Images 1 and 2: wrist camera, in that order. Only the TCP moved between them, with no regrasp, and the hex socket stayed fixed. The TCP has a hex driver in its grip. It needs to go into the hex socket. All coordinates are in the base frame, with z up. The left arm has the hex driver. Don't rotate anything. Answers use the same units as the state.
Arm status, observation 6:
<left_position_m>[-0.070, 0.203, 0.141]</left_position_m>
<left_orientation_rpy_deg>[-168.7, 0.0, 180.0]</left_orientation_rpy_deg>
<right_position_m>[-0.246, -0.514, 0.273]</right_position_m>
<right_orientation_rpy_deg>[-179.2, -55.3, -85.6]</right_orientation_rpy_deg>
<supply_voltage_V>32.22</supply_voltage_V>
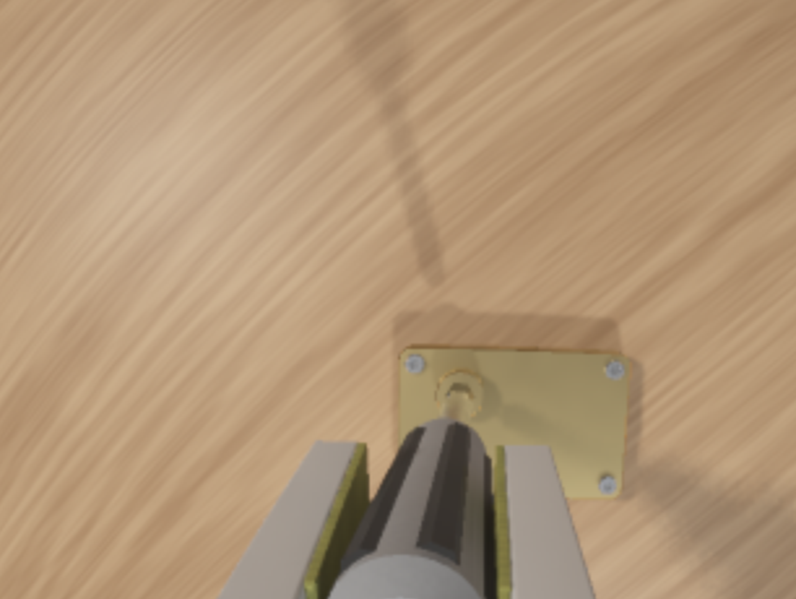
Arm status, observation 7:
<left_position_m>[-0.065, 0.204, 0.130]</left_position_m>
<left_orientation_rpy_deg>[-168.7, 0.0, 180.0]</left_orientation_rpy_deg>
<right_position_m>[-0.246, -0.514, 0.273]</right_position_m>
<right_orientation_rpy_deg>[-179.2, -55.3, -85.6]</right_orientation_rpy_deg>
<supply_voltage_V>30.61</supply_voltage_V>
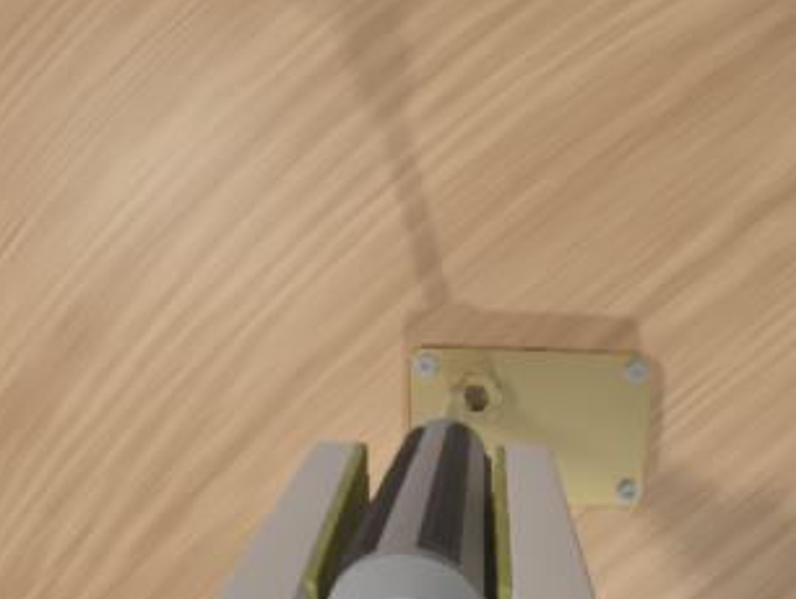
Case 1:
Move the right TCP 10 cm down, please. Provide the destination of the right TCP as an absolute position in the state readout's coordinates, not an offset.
[-0.246, -0.514, 0.173]
